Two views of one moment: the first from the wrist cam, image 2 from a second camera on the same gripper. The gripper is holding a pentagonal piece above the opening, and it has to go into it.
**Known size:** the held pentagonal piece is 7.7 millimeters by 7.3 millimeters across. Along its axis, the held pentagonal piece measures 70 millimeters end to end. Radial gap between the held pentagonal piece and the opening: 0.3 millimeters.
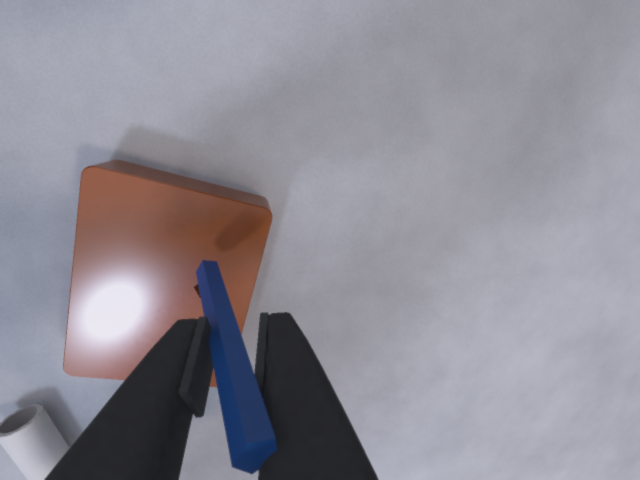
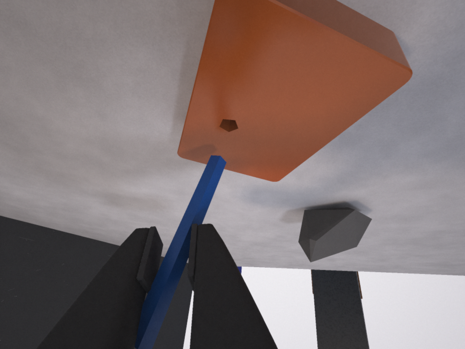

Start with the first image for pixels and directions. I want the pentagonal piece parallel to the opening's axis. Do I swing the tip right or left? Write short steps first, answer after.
Tip at (208, 269)
50 mm back along its center line: (234, 370)
If it were straight, that would be at (180, 371)
The difference has a component of 53.1 px right
At about 4.96 px/mm, that's 53.1 / 4.96 = 10.7 mm
Its rear end leans asin(10.7 / 50) = 12° that way, so its tip points left
Answer: right
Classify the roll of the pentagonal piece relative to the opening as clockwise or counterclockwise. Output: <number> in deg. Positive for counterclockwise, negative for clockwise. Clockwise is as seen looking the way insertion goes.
20
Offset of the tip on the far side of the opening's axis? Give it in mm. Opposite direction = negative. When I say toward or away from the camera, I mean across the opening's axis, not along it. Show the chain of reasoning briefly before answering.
The first image: tip at (208, 269), opening at (205, 289)
The second image: tip at (218, 160), opening at (228, 125)
Let g be the gap along the axis, d the offset away from the first image's camera, and s the offset to the right in the first image
s ≈ -0.9 mm
In the first image it looks -6.8 mm out along the axis: 0.47 g + 0.88 d + 0.01 s = -6.8
In the second image it looks 16.0 mm out along the axis: 0.75 g - 0.63 d - 0.18 s = 16.0
Solving: g = 10.1 mm, d = -13.1 mm
Answer: -13.1
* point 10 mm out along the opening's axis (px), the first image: (202, 302)
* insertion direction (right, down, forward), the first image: [-0.21, -0.33, 0.92]
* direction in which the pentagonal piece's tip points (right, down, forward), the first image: [-0.41, -0.36, 0.84]
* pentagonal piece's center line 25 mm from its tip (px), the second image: (197, 208)
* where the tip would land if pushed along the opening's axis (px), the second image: (220, 142)
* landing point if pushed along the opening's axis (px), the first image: (211, 258)
